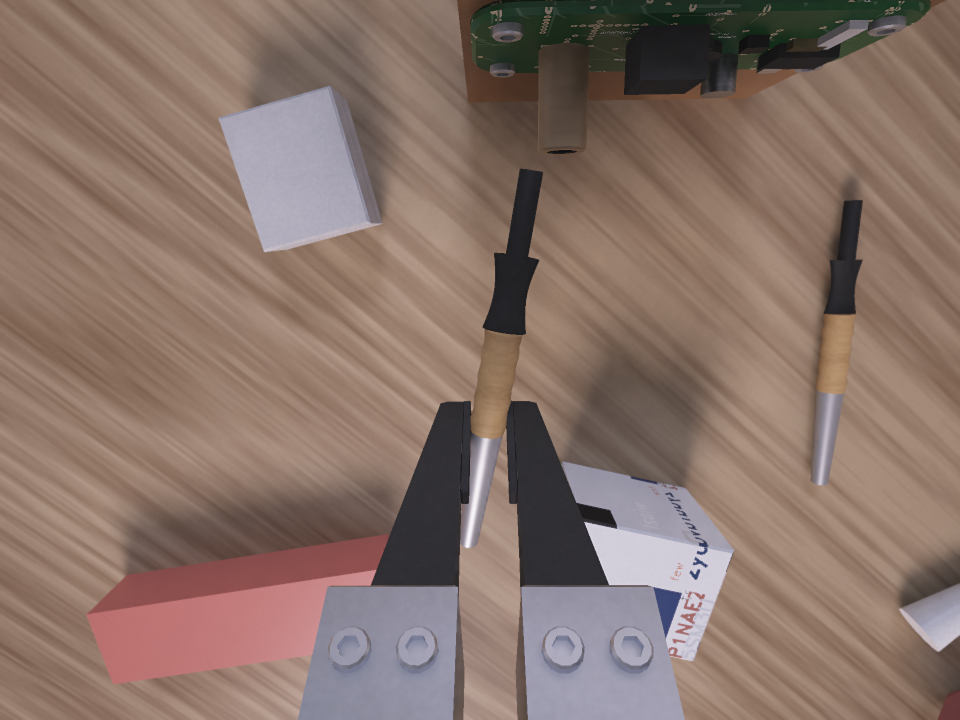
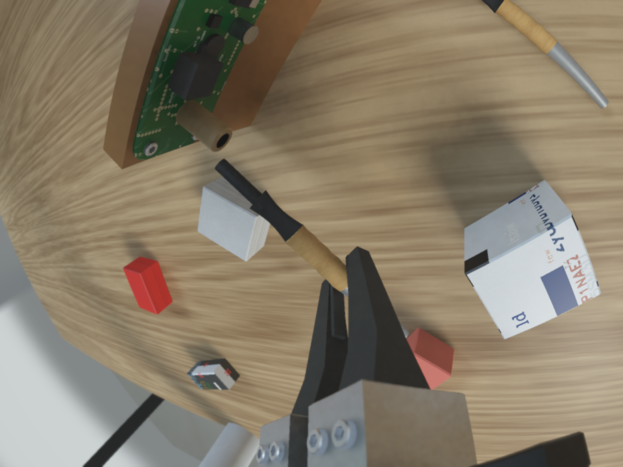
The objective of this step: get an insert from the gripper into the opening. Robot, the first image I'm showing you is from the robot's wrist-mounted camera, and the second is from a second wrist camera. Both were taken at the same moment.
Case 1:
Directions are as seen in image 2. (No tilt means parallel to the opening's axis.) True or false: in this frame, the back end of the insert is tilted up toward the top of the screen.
False

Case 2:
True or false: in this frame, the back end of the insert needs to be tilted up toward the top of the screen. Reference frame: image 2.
True

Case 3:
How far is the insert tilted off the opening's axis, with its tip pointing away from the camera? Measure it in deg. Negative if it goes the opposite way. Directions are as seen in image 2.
-11

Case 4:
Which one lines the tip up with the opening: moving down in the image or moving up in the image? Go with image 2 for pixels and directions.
up

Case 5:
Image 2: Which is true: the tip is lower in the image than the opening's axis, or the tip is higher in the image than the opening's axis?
lower

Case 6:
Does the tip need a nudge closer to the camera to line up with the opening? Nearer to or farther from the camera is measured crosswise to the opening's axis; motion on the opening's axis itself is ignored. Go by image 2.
yes

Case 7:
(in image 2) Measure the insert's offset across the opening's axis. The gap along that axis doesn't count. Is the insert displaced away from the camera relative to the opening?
Yes
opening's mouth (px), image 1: [561, 152]
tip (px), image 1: [531, 170]
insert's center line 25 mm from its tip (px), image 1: [507, 310]
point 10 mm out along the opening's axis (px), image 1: [560, 211]
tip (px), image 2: [219, 163]
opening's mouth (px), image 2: [222, 140]
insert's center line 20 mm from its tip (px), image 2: [270, 211]
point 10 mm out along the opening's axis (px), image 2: [248, 161]
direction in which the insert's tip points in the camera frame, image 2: [-0.72, -0.68, -0.15]
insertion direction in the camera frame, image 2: [-0.77, -0.64, 0.05]
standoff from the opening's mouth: 3.1 mm
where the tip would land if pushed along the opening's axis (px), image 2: [212, 157]
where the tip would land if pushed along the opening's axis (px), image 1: [531, 151]

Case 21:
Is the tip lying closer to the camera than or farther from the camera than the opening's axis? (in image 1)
closer

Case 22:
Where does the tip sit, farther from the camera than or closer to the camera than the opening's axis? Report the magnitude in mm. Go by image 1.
2.5 mm closer
